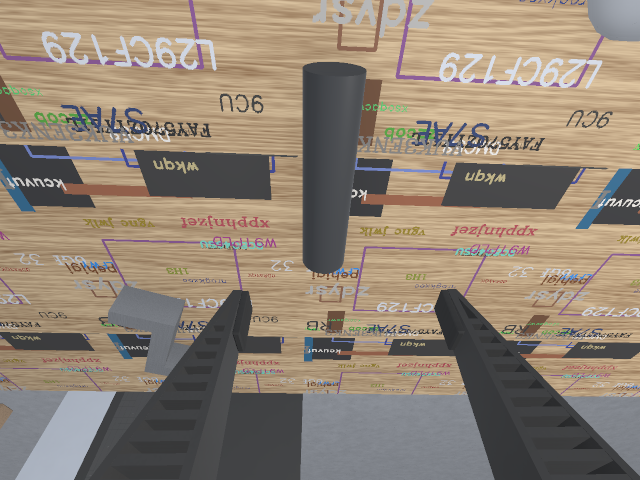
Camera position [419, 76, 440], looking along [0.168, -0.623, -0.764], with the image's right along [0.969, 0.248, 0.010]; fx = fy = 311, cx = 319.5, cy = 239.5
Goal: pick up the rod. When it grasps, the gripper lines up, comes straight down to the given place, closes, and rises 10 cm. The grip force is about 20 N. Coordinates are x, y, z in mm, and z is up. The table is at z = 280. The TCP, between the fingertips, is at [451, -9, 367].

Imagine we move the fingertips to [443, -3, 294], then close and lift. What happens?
It's held firmly, and lifts cleanly.

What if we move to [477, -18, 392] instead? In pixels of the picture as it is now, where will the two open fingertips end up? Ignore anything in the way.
[314, 387] and [516, 386]

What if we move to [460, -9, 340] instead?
[282, 254] and [438, 253]
